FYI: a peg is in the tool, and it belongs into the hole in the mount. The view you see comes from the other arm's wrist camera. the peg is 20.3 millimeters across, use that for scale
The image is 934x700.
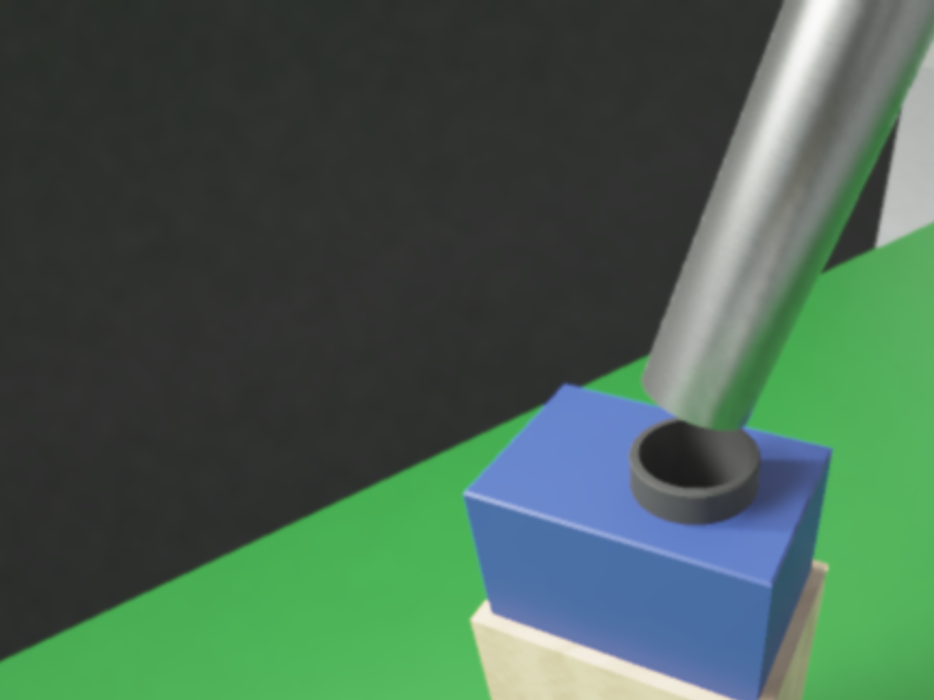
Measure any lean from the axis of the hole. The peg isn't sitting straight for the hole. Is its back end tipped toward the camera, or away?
Away
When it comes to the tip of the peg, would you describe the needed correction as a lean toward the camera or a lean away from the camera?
Away
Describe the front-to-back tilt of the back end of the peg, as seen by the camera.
Leaning away from the camera
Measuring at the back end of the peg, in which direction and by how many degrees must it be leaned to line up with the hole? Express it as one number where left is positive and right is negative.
+20°
